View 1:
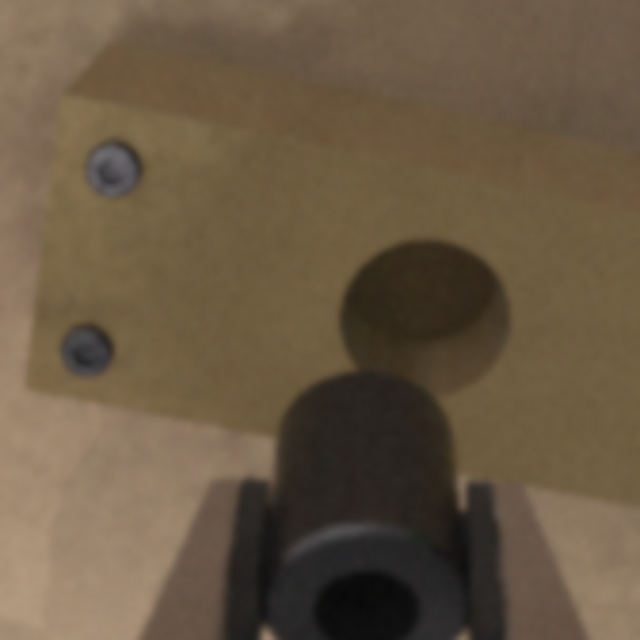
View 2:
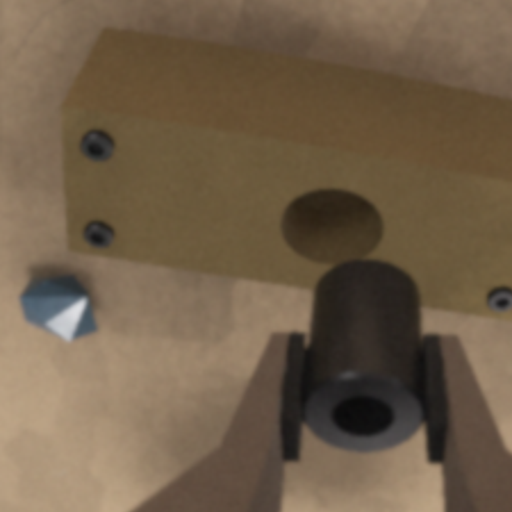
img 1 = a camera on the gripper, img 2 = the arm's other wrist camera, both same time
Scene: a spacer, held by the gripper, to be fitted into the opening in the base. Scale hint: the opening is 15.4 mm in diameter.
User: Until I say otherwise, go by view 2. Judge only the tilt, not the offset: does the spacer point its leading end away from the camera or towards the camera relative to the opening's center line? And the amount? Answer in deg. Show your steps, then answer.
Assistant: If it were straight, the spacer would be seen about 47° from end-on
It's seen about 42° from end-on
Its back end leans 47 - 42 = 5° towards the camera, so its leading end points away from the camera
Final answer: 5 degrees away
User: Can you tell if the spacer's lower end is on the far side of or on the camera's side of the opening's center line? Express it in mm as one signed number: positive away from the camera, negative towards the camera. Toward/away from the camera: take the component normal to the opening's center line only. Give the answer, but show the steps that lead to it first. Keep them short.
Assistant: View 2: leading end at (366, 301), opening at (331, 228)
View 1: leading end at (364, 447), opening at (425, 320)
Let g be the gap along the axis, d the offset away from view 2's camera, and s the offset to the right in view 2
s ≈ 5.2 mm
In view 2 it looks 9.2 mm out along the axis: 0.67 g + 0.74 d - 0.02 s = 9.2
In view 1 it looks 9.4 mm out along the axis: 0.39 g - 0.91 d - 0.14 s = 9.4
Solving: g = 17.8 mm, d = -3.5 mm
Final answer: -3.5
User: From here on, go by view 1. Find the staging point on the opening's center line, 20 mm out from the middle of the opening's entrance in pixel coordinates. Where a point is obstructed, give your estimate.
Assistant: (435, 423)
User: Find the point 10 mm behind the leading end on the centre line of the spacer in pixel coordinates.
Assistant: (365, 524)
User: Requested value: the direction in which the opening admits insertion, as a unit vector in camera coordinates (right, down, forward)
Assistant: [-0.01, -0.45, 0.90]
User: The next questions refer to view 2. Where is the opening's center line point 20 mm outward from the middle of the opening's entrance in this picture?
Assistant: (325, 330)
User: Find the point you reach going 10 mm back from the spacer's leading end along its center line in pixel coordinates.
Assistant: (365, 355)
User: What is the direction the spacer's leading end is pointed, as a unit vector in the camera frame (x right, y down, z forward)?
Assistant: [0.02, -0.65, 0.76]
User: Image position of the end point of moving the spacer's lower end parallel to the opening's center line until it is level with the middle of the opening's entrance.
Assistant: (368, 211)
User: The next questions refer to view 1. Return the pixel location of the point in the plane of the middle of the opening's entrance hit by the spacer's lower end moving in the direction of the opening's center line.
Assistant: (364, 354)
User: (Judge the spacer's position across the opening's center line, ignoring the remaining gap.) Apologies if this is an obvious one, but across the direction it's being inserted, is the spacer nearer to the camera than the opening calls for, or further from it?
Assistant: further
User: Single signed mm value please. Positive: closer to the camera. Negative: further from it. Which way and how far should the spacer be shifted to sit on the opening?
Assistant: 3.0
